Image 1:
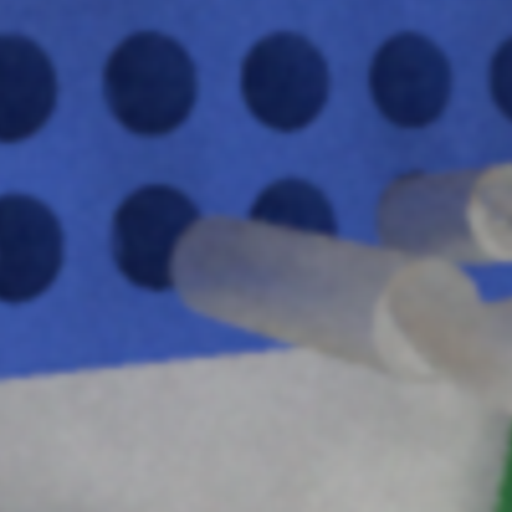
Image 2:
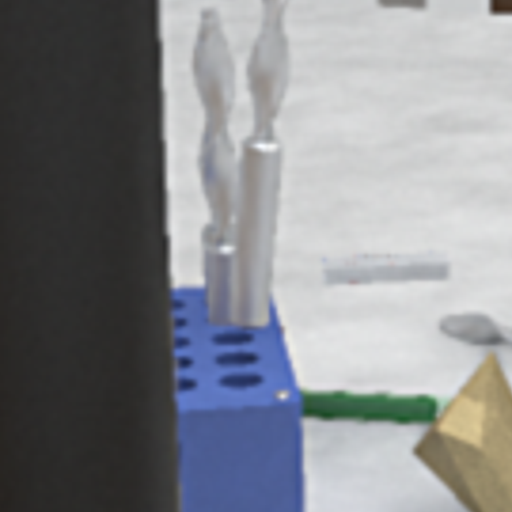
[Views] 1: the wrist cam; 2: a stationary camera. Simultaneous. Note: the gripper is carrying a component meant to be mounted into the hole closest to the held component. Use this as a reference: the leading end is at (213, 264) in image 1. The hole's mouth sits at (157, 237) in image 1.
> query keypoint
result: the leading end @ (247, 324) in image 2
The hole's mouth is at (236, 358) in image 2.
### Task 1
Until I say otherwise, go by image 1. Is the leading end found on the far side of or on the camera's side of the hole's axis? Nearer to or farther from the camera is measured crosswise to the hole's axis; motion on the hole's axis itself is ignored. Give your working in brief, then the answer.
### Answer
Image 1: leading end at (213, 264), hole at (157, 237)
Image 2: leading end at (247, 324), hole at (236, 358)
Let g be the gap along the axis, d the offset away from image 1's camera, and s the offset downward in image 1
s ≈ 4.0 mm
In image 1 it looks 6.7 mm out along the axis: 0.37 g + 0.93 d - 0.02 s = 6.7
In image 2 it looks 10.2 mm out along the axis: 0.95 g + 0.32 d + 0.02 s = 10.2
Solving: g = 9.5 mm, d = 3.5 mm
So: Far side

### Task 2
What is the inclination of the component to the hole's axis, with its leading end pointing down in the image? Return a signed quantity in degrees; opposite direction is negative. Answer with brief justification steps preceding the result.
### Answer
Leading end at (213, 264)
50 mm back along its center line: (404, 315)
If it were straight, that would be at (410, 252)
The difference has a component of 62.5 px down in the image
At about 10.03 px/mm, that's 62.5 / 10.03 = 6.2 mm
Its tail end leans asin(6.2 / 50) = 7° that way, so its leading end points up in the image
So: -7

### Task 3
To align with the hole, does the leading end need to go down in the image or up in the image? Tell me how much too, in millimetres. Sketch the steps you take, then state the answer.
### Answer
Leading end at (213, 264), hole at (157, 237)
Gap along the axis ≈ 9.4 mm
Pushed straight in, it lands at (185, 266)
Its miss has a component of 31.5 px down in the image
Scale that way ≈ 7.9 px/mm
Offset = 31.5 / 7.9 = 4.0 mm
So: 4.0 mm up
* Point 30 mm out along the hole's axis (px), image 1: (253, 227)
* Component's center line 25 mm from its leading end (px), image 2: (254, 243)
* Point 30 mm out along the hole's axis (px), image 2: (231, 262)
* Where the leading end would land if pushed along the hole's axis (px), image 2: (248, 354)

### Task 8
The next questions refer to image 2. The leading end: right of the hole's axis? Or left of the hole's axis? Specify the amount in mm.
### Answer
3.7 mm right
